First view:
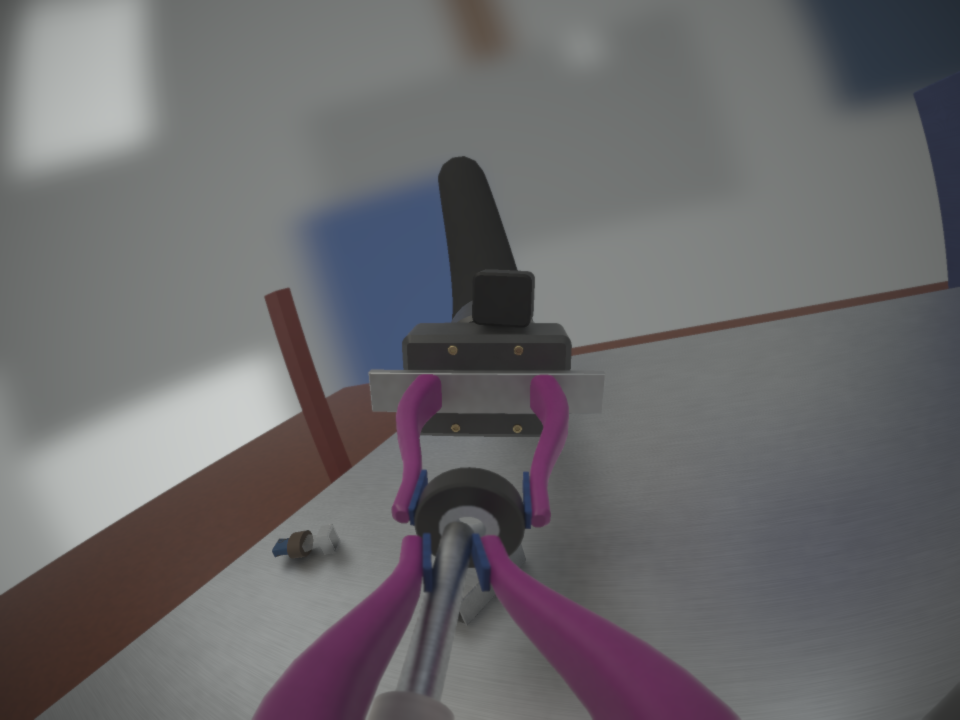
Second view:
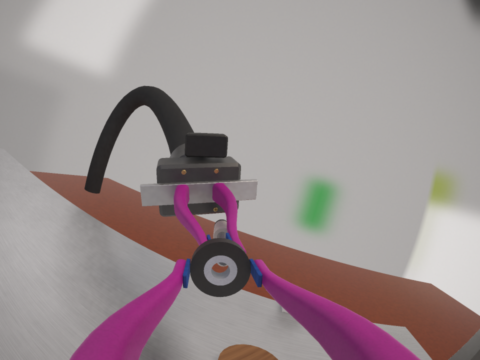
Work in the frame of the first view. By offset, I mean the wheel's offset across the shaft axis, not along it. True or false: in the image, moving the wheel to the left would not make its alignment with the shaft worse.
True

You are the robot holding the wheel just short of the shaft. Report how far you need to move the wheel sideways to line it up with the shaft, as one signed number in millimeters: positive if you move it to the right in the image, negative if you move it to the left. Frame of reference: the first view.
-2.7 mm

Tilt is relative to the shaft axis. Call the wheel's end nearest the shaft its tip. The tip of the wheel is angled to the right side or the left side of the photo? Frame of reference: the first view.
It is angled to the right side.

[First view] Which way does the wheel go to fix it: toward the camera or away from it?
Toward the camera, 1.3 mm.

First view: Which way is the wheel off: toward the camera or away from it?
Away from the camera, 1.3 mm.
